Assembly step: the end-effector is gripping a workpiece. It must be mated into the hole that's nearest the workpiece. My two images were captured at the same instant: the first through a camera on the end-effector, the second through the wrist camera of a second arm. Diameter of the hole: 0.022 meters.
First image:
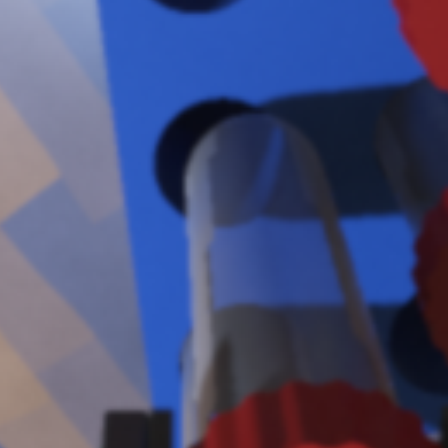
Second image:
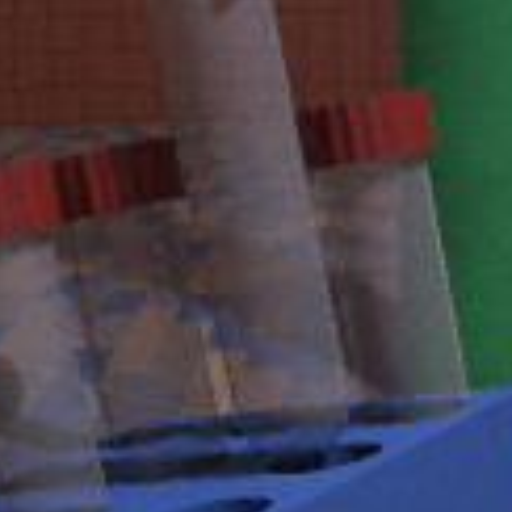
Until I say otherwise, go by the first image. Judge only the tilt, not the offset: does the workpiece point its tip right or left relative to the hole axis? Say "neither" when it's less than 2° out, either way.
neither
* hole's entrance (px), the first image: [221, 163]
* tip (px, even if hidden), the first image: [251, 162]
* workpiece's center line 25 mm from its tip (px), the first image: [261, 217]
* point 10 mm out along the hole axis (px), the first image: [223, 184]
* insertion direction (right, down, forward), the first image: [0.00, -0.32, 0.95]
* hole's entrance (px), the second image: [323, 458]
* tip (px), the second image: [303, 458]
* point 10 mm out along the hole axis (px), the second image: [312, 405]
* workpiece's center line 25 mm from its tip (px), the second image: [275, 325]
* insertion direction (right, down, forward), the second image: [0.18, 0.95, 0.24]
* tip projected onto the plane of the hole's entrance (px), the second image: [303, 459]
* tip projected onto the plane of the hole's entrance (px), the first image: [251, 162]
